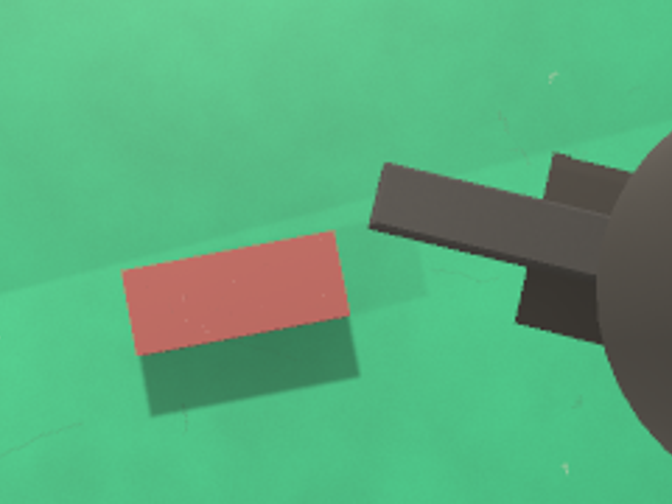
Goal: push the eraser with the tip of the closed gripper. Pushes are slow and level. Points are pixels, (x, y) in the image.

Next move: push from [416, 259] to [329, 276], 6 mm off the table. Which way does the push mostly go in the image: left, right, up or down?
left

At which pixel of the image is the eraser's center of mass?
[236, 294]

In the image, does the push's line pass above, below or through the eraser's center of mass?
Through it

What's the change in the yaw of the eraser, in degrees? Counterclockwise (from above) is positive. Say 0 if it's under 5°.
0
